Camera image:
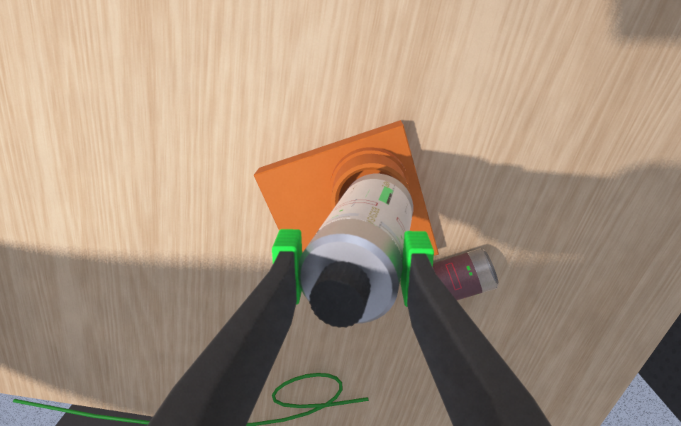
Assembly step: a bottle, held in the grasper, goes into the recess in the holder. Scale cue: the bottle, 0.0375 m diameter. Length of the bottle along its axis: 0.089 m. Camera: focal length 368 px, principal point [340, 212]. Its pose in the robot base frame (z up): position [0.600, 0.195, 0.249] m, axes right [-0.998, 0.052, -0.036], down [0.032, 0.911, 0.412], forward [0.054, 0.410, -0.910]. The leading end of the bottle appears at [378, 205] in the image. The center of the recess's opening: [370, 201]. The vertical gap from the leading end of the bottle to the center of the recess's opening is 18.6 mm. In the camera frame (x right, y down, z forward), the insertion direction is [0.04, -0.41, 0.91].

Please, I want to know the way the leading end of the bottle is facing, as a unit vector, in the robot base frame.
[-0.21, 0.04, -0.98]

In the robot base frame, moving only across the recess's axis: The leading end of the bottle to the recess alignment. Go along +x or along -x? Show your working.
Move right ≈ -3.9 mm, along [-1.00, -0.10, 0.00]
Move to the far side ≈ 4.9 mm, along [-0.10, 1.00, 0.00]
x: -3.9 × -1.0 + 4.9 × -0.1 = 3.4 mm
=> +x

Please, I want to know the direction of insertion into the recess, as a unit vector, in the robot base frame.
[0.00, 0.00, -1.00]

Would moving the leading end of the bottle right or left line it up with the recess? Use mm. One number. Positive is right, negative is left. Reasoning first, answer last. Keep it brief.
Leading end at [378, 205], recess at [370, 201]
Gap along the axis ≈ 18.6 mm
Pushed straight in, it lands at [376, 193]
Its miss has a component of 6.6 px right
Scale that way ≈ 1.7 px/mm
Offset = 6.6 / 1.7 = 3.9 mm
=> -3.9

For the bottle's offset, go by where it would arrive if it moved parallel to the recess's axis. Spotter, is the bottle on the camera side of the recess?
Yes

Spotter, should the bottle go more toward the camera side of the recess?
No

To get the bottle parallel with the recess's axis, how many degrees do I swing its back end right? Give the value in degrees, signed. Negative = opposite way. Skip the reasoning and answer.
12

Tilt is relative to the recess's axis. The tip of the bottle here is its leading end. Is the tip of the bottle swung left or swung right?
It's swung right.

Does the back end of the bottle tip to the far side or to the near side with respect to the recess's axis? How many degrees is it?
3 degrees to the near side

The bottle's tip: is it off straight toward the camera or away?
Away, by 3°.

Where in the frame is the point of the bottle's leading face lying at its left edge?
[348, 207]

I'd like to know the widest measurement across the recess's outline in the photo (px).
65

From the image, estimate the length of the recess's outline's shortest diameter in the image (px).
60

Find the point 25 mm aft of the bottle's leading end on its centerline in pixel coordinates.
[370, 224]

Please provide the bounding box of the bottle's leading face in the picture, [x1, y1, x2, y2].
[348, 176, 409, 233]

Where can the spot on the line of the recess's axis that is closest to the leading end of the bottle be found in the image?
[372, 214]

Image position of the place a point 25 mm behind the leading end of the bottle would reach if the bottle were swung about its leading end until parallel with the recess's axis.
[381, 226]
